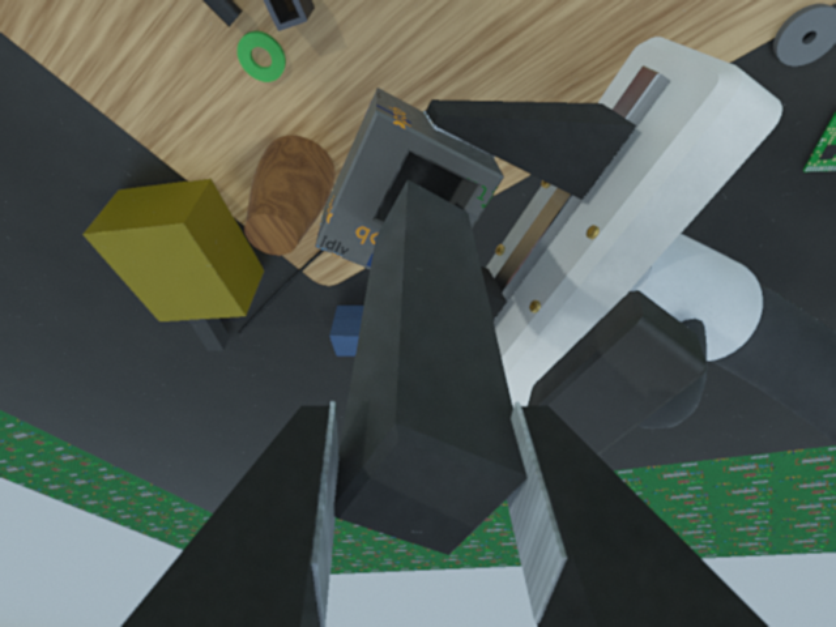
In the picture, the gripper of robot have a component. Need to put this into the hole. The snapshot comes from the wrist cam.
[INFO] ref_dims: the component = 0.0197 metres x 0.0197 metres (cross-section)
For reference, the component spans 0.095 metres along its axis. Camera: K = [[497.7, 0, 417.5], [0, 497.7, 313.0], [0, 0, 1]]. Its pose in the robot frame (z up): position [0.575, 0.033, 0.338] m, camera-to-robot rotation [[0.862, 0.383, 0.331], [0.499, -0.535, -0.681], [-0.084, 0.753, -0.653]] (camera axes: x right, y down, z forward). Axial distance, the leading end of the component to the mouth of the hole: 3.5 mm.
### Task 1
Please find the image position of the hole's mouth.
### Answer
[426, 203]

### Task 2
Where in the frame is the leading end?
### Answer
[421, 223]

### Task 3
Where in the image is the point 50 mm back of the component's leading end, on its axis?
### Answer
[422, 316]

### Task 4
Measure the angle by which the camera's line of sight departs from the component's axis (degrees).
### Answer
22°

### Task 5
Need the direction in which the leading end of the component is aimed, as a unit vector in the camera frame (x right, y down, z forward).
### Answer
[0.00, -0.54, 0.84]

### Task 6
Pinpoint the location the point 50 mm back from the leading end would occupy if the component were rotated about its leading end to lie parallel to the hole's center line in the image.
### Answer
[435, 326]

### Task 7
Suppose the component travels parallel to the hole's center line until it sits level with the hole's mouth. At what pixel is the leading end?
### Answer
[420, 218]

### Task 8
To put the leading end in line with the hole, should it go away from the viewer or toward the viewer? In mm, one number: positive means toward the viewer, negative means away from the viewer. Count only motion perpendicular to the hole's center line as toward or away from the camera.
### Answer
+5

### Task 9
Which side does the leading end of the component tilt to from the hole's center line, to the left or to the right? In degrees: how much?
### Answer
right, 3°

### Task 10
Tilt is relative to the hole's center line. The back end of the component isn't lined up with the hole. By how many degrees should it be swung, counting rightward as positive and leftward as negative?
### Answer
+3°

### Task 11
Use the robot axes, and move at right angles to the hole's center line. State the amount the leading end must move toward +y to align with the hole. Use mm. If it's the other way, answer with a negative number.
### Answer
+5

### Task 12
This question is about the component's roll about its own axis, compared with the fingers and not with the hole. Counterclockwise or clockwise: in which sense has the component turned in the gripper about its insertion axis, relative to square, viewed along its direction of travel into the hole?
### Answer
Clockwise

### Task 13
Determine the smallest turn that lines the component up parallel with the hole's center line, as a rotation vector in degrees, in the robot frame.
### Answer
[1, 4, -1]

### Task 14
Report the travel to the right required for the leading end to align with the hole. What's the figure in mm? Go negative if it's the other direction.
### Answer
+2

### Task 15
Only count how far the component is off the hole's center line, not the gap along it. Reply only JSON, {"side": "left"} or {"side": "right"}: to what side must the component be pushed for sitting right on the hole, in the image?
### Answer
{"side": "right"}

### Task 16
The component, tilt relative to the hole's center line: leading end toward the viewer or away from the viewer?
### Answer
away

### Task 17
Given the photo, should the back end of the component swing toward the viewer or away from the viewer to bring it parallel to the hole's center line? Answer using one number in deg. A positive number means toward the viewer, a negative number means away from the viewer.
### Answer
-3

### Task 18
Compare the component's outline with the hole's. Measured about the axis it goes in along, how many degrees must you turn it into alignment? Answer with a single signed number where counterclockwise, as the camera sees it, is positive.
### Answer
+2 degrees

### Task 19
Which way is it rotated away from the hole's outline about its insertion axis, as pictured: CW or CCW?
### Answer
CW

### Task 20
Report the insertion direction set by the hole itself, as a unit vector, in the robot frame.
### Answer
[0.00, -0.27, -0.96]
